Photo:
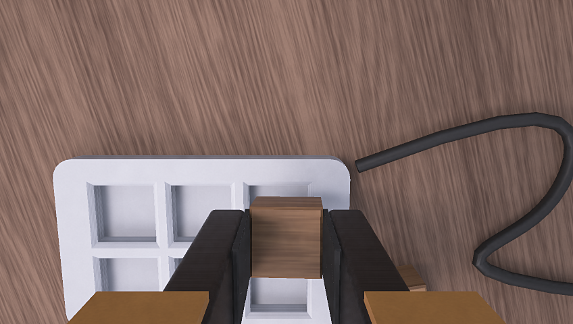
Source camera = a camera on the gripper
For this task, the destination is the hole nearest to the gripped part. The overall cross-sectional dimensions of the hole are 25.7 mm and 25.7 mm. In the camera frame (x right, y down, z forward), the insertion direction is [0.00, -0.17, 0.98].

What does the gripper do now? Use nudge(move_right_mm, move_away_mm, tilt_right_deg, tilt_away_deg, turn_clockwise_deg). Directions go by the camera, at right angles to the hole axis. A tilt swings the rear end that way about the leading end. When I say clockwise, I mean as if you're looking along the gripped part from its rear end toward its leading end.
nudge(-4.4, -0.1, 3, 5, 0)
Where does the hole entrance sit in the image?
(278, 215)
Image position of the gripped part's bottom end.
(288, 227)
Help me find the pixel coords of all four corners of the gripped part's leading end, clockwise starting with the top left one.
(259, 198), (318, 198), (318, 257), (259, 256)
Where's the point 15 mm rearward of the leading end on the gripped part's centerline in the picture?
(286, 237)
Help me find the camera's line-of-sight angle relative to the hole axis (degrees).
17
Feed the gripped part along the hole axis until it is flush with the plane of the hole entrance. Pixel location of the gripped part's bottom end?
(288, 215)
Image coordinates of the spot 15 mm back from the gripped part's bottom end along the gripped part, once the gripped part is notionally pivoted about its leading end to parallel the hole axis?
(288, 241)
